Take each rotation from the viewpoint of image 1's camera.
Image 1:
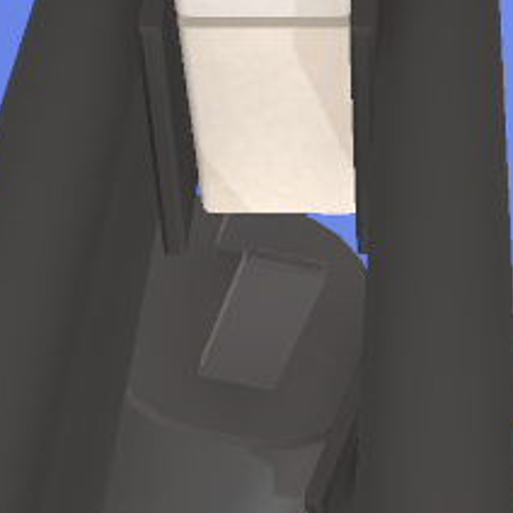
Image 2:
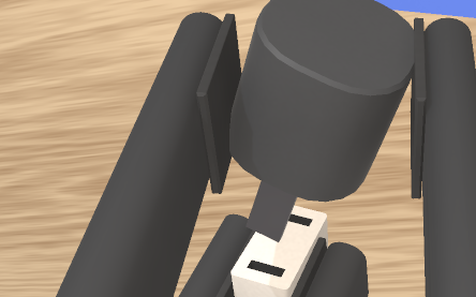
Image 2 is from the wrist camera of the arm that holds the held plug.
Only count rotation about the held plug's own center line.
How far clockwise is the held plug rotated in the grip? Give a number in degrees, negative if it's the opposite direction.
-17
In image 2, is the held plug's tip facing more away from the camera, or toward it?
Away
